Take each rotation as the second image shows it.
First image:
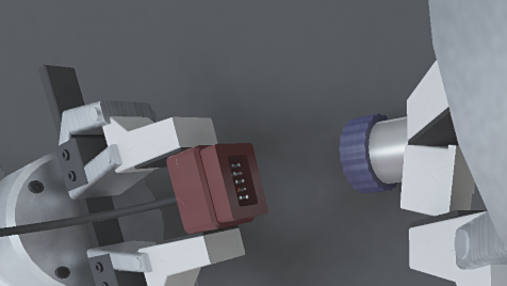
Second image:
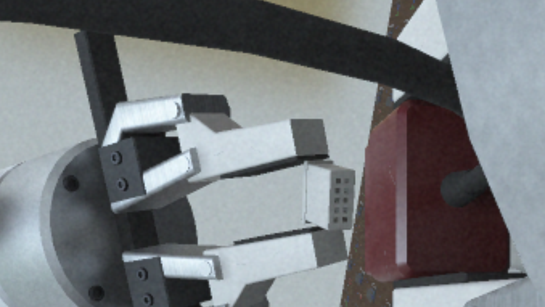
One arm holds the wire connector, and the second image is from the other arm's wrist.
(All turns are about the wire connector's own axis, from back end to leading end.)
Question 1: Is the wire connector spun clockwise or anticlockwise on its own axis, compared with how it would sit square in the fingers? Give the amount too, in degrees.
Clockwise, 8 degrees
